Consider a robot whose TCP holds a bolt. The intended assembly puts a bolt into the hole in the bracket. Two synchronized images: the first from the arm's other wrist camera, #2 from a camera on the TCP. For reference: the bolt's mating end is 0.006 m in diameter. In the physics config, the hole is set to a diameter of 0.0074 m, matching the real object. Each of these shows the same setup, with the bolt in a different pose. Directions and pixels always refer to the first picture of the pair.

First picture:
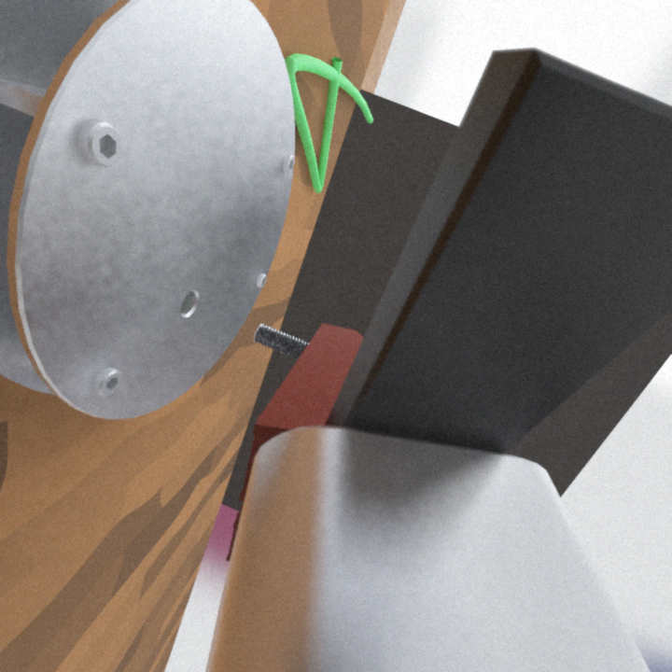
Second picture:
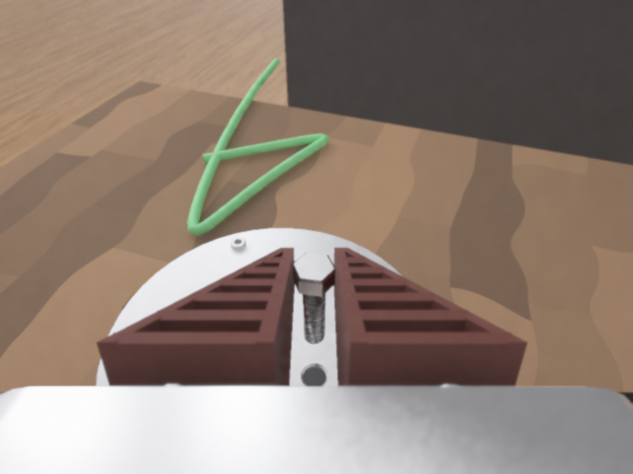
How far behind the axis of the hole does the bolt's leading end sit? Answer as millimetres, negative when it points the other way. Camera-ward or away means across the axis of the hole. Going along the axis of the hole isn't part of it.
0.0
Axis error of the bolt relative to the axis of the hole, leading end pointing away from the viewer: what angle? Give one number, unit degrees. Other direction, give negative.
0
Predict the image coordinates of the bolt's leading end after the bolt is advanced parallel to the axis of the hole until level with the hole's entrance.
[190, 303]

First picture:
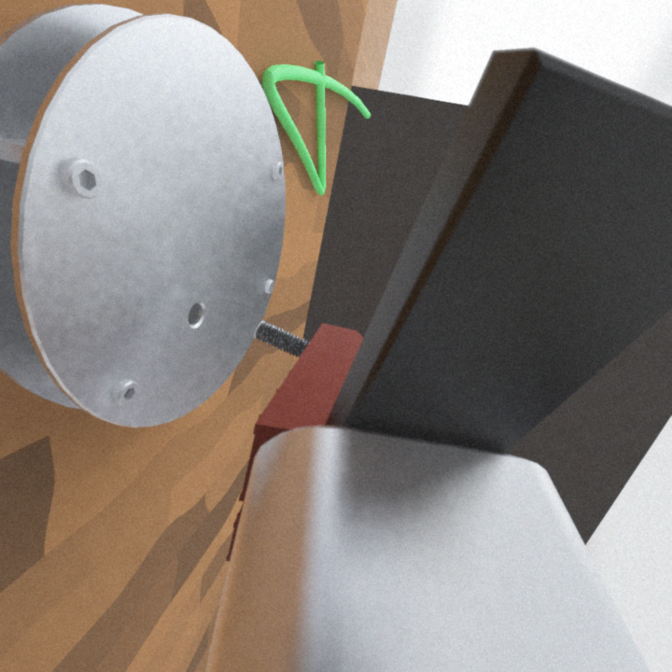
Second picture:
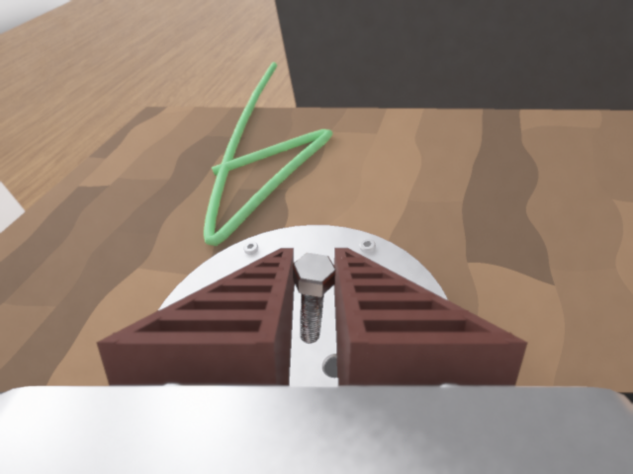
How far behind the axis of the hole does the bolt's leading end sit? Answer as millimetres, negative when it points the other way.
-5.4
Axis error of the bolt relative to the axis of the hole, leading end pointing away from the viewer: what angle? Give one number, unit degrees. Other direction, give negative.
-8
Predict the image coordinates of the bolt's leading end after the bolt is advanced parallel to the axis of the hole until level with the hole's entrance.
[188, 308]

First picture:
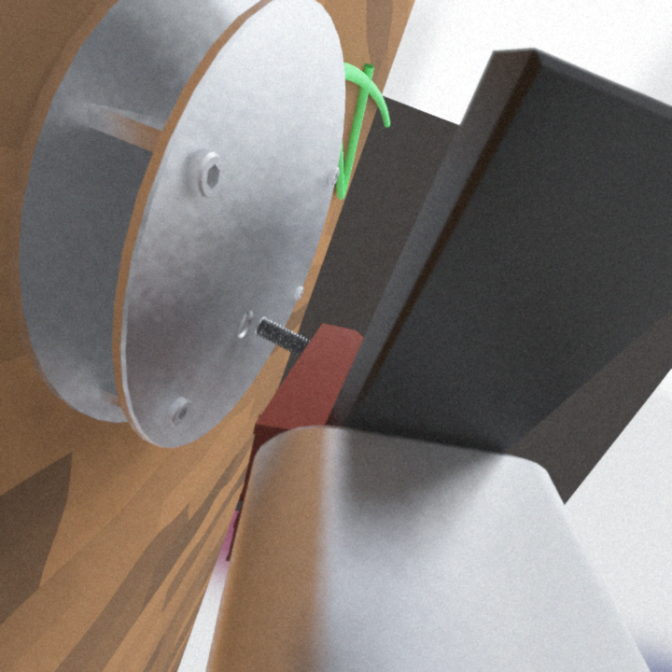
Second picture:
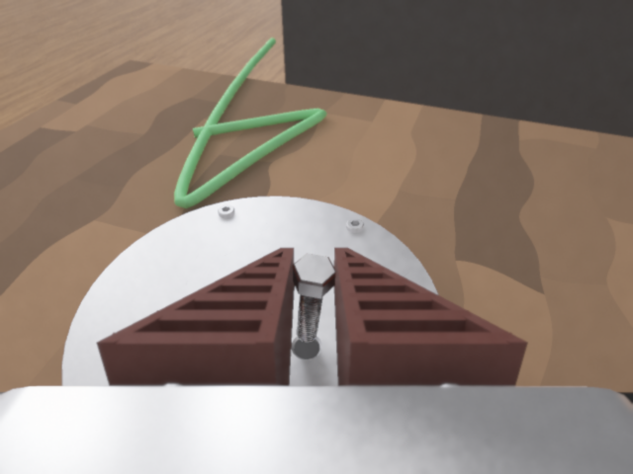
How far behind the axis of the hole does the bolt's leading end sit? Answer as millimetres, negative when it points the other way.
1.4
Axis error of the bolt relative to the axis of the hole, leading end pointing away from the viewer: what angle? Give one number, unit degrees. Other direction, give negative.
-1
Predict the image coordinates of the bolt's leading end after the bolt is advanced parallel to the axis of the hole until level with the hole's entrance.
[248, 320]
